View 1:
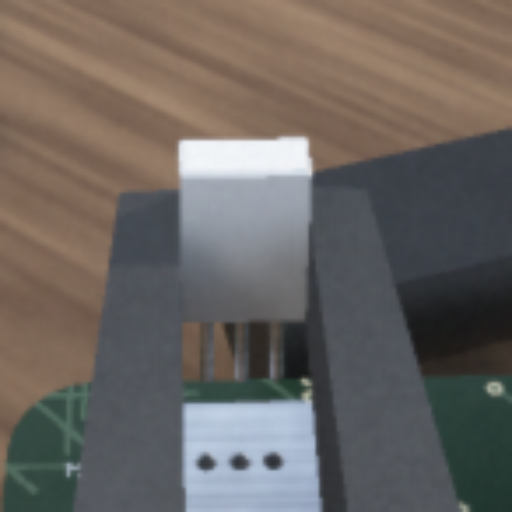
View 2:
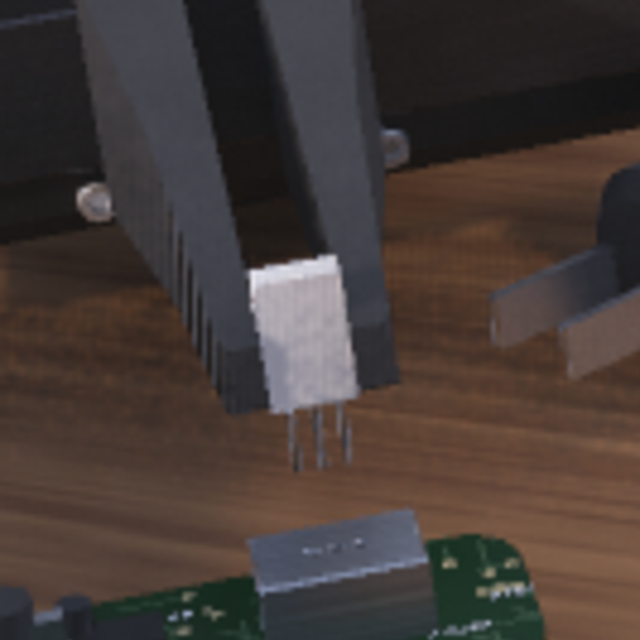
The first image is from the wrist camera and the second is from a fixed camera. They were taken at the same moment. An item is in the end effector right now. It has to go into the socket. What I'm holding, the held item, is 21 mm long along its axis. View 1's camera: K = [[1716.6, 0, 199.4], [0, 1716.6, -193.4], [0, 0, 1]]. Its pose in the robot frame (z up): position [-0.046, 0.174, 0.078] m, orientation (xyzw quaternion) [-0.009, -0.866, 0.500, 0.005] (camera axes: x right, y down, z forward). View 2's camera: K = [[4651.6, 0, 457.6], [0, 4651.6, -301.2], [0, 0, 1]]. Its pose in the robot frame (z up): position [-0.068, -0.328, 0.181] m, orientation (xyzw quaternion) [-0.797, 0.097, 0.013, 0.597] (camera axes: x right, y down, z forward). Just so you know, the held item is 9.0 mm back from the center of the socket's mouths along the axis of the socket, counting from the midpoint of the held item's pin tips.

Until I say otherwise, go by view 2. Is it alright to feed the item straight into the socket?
Yes. It's lined up and straight, so guide it straight in.
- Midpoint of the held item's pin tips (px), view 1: (241, 376)
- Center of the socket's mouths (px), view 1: (240, 461)
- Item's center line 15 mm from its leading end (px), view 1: (243, 222)
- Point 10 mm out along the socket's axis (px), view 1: (241, 367)
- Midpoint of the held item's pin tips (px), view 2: (324, 465)
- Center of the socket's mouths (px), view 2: (337, 547)
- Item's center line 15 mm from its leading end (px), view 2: (302, 326)
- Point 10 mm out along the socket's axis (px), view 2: (322, 455)
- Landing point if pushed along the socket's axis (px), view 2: (337, 547)
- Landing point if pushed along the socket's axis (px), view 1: (239, 460)
